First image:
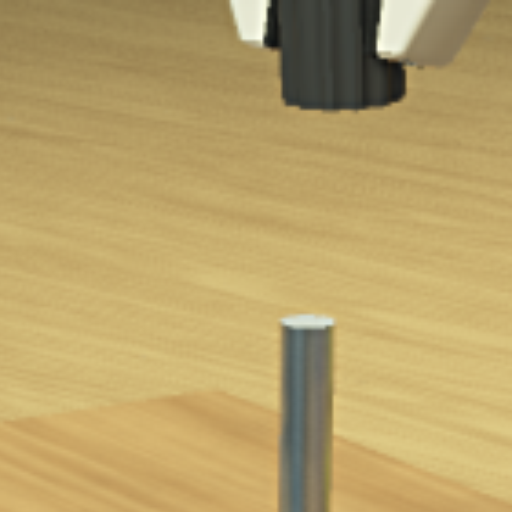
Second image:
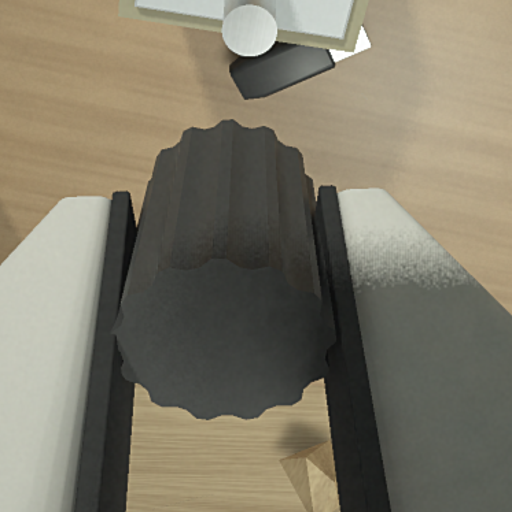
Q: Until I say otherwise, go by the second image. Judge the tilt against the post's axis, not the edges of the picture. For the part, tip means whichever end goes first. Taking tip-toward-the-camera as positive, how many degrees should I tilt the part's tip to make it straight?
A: 4 degrees

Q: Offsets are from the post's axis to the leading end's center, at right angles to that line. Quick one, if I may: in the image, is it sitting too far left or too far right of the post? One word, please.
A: left

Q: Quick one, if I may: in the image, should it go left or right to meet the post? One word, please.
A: right

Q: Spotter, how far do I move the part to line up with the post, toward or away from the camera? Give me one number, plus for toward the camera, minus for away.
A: +4.4 mm

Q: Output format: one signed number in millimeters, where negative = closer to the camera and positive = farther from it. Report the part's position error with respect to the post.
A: 4.4

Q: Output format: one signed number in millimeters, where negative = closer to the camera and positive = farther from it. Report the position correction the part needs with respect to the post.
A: -4.4
